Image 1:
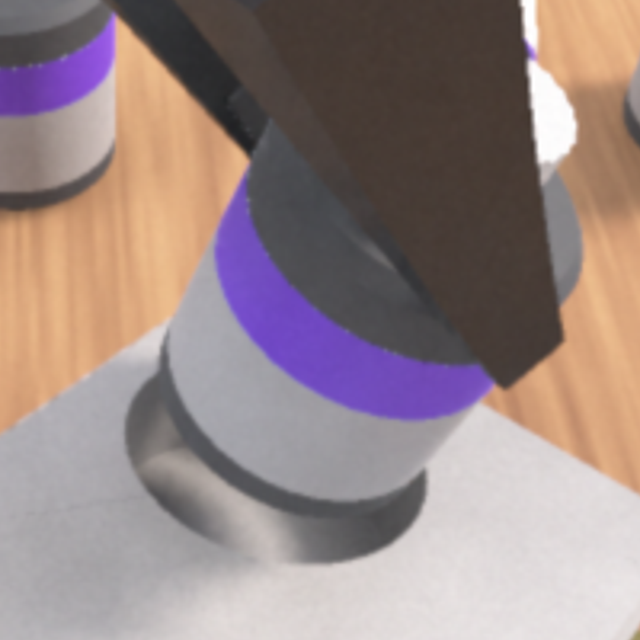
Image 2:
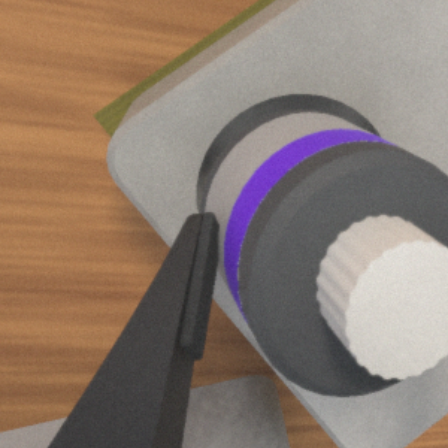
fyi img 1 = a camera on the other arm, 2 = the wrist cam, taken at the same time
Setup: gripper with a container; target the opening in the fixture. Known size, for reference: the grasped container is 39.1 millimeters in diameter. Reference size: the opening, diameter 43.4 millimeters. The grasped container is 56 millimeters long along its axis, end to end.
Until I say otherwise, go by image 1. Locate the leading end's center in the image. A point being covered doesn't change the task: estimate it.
[289, 403]

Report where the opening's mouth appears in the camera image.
[277, 448]

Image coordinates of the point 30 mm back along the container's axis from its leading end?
[385, 258]

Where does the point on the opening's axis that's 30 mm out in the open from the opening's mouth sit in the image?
[331, 274]

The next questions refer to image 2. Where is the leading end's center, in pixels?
[293, 199]

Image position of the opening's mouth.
[298, 189]

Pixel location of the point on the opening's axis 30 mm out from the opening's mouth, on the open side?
[310, 251]

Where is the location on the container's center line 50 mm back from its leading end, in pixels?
[393, 294]

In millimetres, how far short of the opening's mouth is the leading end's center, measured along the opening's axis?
7.0 mm

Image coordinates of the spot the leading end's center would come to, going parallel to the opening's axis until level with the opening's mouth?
[291, 187]

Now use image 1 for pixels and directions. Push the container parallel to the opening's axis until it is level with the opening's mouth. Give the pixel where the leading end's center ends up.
[277, 440]

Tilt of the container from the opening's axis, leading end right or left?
left

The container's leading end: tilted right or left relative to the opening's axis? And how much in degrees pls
left, 11°

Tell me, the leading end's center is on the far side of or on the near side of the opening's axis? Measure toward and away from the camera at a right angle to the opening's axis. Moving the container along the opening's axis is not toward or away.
far side

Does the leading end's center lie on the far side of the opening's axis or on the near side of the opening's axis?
far side

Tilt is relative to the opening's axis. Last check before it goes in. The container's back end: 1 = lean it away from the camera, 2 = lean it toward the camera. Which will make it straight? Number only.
1

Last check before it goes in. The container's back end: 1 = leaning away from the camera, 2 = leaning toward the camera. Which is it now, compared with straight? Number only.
2
